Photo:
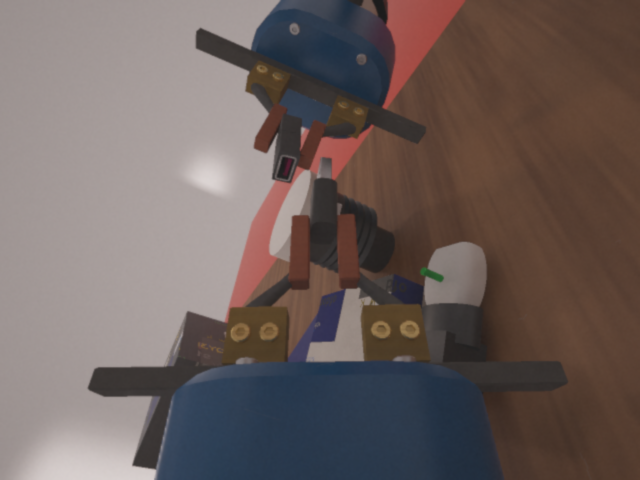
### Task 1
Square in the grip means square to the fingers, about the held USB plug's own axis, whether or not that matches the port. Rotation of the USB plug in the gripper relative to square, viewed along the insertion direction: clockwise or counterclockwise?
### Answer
Clockwise

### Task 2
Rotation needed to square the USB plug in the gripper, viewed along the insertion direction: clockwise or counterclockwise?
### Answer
Counterclockwise

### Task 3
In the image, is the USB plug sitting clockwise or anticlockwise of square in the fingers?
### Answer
clockwise

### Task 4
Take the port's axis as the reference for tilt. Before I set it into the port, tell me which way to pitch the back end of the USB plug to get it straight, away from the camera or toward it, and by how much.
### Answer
Toward the camera by 2°

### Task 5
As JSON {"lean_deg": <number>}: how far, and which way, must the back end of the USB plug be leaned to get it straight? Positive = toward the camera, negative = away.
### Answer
{"lean_deg": 2}

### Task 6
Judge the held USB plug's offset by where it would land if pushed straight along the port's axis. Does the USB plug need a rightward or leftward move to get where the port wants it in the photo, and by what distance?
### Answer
Leftward, 15.9 mm

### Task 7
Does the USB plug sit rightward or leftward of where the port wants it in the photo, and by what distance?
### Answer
Rightward, 15.9 mm

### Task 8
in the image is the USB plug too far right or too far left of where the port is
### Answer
too far right

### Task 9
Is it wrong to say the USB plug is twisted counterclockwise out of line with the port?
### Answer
No

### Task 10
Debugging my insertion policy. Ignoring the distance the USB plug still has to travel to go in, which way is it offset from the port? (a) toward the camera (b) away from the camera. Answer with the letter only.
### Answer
a

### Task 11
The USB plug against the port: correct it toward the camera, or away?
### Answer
away
